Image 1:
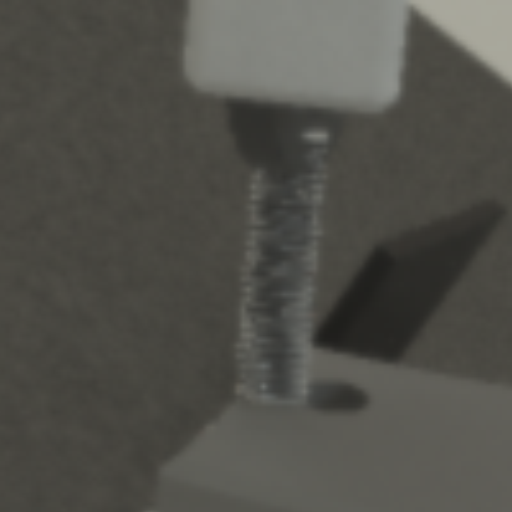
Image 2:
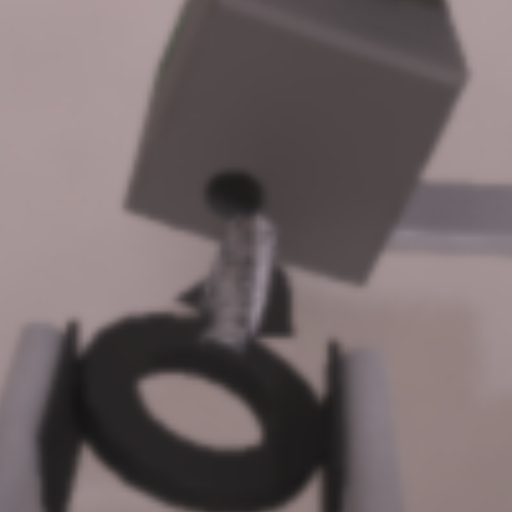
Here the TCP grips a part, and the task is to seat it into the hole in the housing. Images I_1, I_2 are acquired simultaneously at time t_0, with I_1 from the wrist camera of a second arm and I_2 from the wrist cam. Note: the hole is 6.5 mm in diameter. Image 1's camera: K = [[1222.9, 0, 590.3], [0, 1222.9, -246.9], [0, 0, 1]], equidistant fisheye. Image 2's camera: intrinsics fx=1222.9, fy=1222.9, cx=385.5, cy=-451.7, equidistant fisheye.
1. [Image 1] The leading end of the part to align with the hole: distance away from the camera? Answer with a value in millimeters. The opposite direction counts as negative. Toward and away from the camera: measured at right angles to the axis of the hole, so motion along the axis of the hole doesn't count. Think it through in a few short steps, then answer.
Image 1: tip at [272, 395], hole at [332, 396]
Image 2: tip at [252, 236], hole at [234, 196]
Let g be the gap along the axis, d the offset away from image 1's camera, and s the offset to the right in image 1
s ≈ -4.9 mm
In image 1 it looks -0.5 mm out along the axis: 0.9 g + 0.43 d + 0.01 s = -0.5
In image 2 it looks 2.3 mm across the axis (right is positive): -1.0 d - 0.04 s = 2.3
Solving: g = 0.5 mm, d = -2.1 mm
Final answer: 2.1

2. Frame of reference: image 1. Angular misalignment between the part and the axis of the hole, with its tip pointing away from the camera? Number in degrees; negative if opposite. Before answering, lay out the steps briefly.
If it were straight, the part would be seen about 64° from end-on
It's seen about 71° from end-on
Its tail end leans 71 - 64 = 7° away from the camera, so its tip points towards the camera
Final answer: -7
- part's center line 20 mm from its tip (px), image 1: [289, 161]
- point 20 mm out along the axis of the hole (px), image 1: [350, 173]
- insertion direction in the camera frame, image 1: [-0.11, 0.99, -0.10]
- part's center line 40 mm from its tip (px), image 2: [179, 481]
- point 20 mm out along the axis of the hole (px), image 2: [225, 302]
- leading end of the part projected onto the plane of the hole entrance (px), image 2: [252, 234]
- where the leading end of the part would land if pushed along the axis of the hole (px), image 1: [271, 400]

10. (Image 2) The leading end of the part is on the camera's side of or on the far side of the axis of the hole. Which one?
far side
